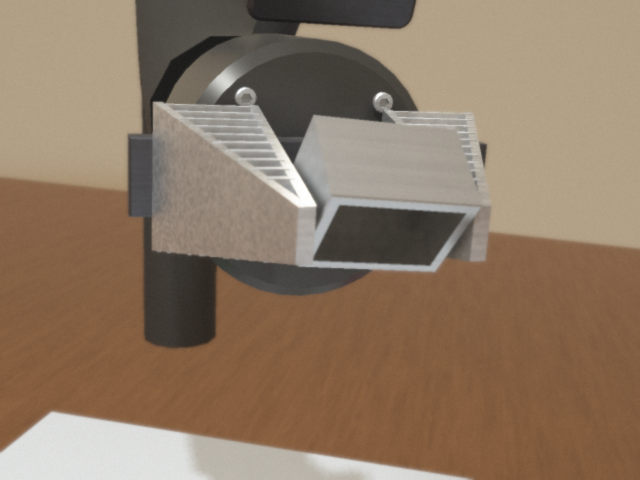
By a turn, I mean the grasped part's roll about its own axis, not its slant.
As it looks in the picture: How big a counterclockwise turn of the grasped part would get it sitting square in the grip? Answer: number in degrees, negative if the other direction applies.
5
